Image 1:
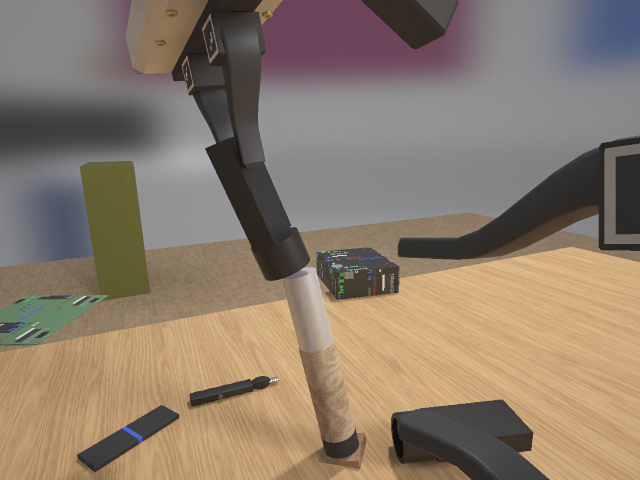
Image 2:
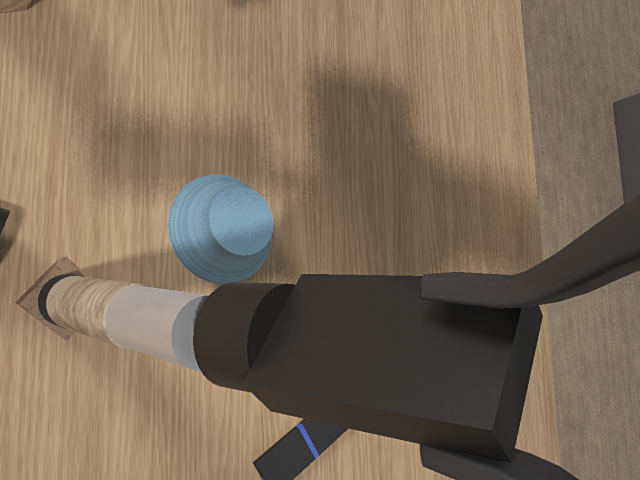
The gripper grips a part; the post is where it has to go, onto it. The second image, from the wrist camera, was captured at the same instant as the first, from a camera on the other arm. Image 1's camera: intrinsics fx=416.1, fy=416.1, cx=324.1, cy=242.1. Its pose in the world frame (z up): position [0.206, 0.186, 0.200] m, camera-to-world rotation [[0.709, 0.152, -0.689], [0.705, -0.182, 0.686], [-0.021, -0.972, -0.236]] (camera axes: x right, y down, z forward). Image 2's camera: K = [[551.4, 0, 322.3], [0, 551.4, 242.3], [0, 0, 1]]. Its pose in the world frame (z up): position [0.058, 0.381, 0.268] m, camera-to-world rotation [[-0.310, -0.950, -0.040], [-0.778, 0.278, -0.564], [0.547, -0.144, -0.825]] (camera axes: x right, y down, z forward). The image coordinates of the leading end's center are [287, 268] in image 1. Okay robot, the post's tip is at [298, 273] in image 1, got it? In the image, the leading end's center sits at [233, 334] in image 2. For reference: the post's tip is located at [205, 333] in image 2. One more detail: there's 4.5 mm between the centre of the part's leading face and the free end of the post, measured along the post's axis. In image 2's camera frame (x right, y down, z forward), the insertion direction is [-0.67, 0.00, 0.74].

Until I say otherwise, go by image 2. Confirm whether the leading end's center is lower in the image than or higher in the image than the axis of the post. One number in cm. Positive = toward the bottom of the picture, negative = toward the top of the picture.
-0.13
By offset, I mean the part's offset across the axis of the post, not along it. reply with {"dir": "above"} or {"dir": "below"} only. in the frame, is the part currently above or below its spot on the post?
{"dir": "above"}
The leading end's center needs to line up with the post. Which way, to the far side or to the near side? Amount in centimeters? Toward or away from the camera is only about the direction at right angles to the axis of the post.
Near side, 0.53 cm
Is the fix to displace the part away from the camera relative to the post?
No
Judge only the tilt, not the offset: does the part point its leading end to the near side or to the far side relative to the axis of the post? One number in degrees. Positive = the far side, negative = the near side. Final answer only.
-10
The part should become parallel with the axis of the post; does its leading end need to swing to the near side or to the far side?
Far side
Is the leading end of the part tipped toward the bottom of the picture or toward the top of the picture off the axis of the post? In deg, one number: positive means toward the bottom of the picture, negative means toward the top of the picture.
4
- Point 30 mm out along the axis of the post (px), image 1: [285, 220]
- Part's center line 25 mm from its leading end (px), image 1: [269, 227]
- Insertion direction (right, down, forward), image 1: [0.22, 0.96, 0.18]
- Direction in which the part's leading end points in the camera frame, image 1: [0.37, 0.89, 0.28]
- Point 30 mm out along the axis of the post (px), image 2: [276, 349]
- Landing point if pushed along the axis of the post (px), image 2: [223, 331]
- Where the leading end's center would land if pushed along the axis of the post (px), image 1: [289, 276]
